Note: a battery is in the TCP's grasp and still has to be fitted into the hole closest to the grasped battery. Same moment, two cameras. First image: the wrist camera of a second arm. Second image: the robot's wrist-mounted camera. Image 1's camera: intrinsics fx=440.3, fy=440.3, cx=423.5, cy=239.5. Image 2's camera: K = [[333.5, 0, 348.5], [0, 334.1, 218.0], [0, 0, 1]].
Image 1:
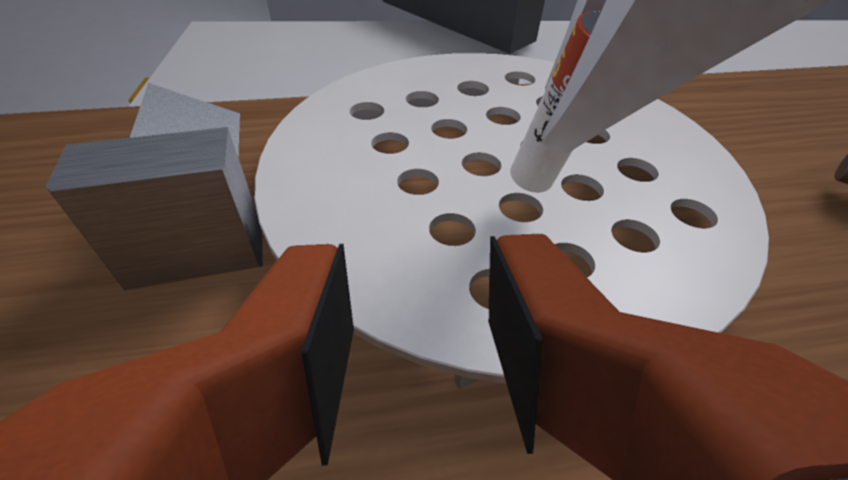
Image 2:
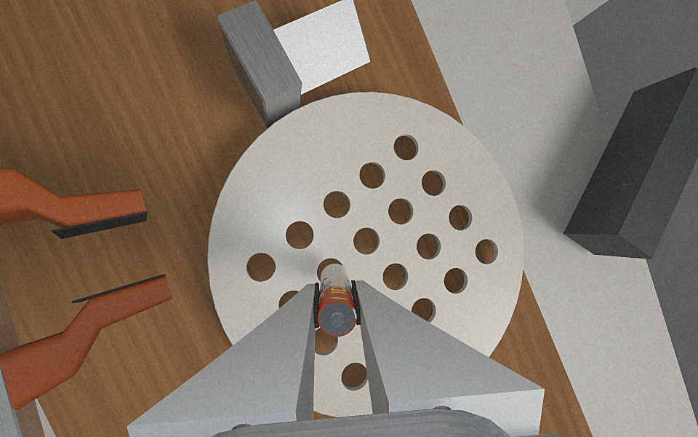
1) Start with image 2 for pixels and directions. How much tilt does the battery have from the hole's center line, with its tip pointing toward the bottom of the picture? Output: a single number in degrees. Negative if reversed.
-9

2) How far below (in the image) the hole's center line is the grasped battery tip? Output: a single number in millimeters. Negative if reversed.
+0.9

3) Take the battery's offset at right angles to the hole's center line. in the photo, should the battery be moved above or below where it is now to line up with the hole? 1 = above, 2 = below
1

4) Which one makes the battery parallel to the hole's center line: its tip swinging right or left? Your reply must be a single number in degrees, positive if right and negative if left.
-7

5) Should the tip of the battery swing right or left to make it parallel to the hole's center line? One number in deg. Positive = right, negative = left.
-7

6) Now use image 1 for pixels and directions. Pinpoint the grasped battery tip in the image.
[531, 176]

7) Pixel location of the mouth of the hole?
[520, 206]

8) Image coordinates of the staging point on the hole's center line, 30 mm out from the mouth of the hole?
[540, 130]

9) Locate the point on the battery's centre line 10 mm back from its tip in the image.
[543, 153]

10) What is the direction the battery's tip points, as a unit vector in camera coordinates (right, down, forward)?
[-0.15, 0.56, 0.82]

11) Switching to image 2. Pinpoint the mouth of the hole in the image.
[330, 272]

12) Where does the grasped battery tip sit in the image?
[334, 277]

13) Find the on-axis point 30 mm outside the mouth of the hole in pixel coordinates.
[339, 280]

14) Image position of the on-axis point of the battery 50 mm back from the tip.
[337, 318]

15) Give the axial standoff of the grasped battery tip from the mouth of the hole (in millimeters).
13.0 mm

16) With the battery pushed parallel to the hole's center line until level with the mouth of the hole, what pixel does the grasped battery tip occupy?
[331, 273]

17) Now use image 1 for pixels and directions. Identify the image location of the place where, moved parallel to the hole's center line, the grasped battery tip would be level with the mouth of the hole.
[523, 206]
